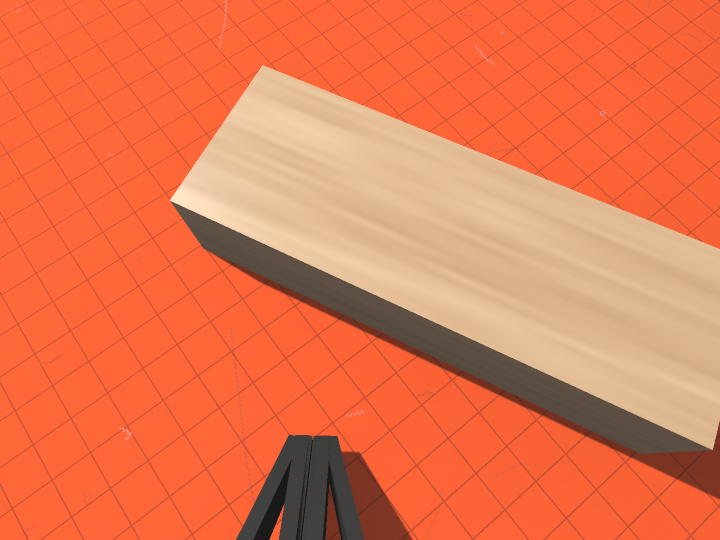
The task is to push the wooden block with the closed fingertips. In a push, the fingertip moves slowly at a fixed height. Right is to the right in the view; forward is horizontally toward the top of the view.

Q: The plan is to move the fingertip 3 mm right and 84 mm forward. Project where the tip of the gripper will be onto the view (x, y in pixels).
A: (331, 134)

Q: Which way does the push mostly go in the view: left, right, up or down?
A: up

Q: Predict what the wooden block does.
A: It slides, and turns clockwise by about 35° (seen from above).
